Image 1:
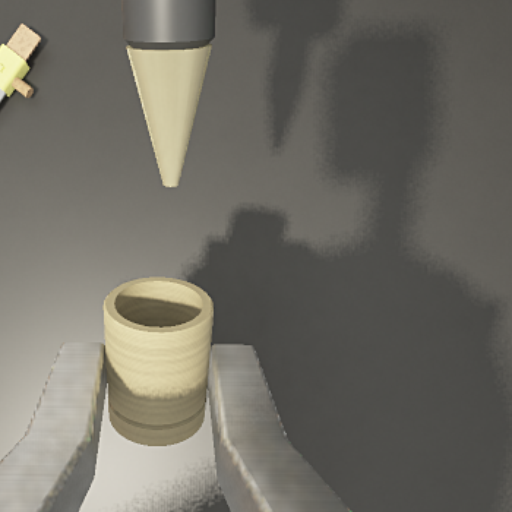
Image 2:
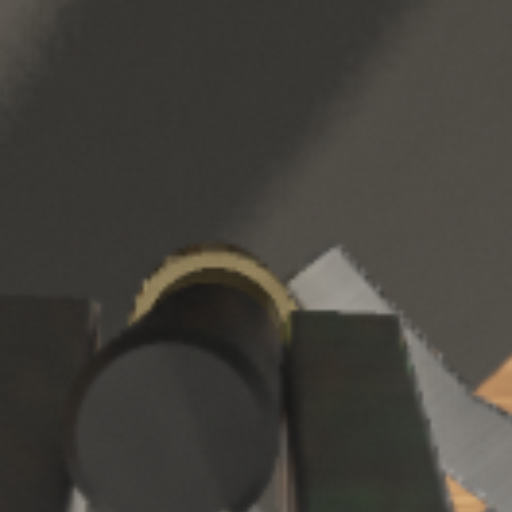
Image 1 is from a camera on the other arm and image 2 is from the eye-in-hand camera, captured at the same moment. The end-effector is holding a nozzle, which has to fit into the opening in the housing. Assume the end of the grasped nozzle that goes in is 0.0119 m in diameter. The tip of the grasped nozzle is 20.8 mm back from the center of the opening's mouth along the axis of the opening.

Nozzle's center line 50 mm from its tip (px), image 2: (185, 403)
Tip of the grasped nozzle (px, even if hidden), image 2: (218, 334)
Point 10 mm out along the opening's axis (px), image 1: (159, 251)
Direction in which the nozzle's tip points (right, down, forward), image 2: [0.06, -0.06, 1.00]
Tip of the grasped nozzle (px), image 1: (171, 184)
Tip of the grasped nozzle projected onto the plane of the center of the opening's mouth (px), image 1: (167, 298)
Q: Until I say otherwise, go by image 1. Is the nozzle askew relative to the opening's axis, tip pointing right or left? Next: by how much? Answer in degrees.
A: Right, 2 degrees
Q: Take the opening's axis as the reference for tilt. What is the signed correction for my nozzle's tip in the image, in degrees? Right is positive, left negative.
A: -2°
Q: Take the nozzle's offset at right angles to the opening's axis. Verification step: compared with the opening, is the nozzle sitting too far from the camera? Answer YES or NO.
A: YES
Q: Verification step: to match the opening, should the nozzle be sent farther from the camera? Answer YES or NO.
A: NO
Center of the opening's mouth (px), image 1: (158, 302)
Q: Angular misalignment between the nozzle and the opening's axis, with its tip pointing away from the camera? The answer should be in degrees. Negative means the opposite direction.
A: -2
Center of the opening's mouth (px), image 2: (214, 337)
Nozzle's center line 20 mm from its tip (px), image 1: (169, 40)
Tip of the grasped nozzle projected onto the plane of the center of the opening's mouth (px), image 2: (216, 316)
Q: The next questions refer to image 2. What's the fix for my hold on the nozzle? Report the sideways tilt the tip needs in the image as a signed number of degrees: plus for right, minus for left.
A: -3°
